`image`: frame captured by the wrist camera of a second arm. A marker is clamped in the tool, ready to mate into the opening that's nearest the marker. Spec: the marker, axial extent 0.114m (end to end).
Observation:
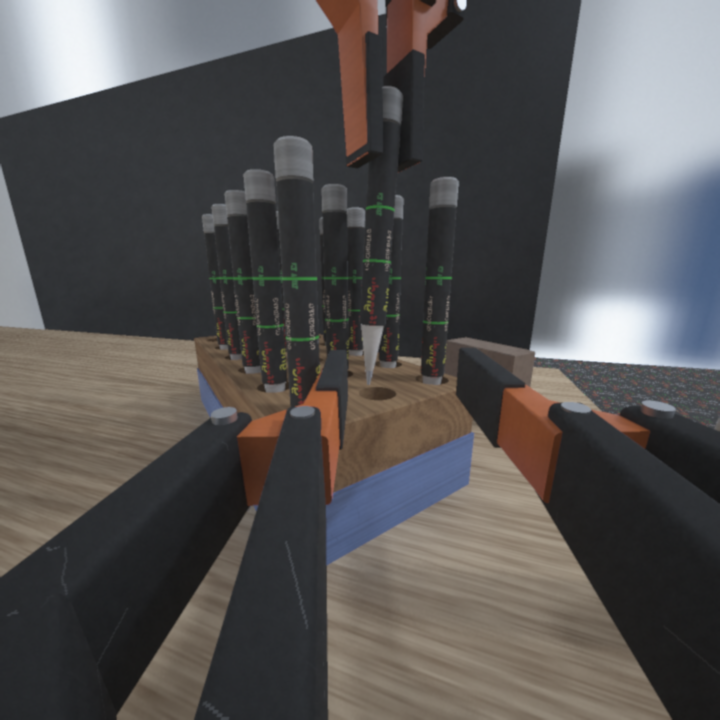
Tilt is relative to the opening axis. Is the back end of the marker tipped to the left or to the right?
right
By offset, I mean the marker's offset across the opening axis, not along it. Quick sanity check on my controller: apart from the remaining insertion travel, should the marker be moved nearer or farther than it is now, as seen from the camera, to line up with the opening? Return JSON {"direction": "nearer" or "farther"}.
{"direction": "nearer"}
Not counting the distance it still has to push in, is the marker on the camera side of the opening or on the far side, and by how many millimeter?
On the far side, 6.1 mm.
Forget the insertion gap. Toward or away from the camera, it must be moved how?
Toward the camera
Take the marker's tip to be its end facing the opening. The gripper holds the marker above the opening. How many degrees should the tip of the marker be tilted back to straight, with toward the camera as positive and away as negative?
-2.1°
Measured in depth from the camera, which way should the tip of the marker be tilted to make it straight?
Away from the camera
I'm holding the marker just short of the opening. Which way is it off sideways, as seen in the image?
Left.
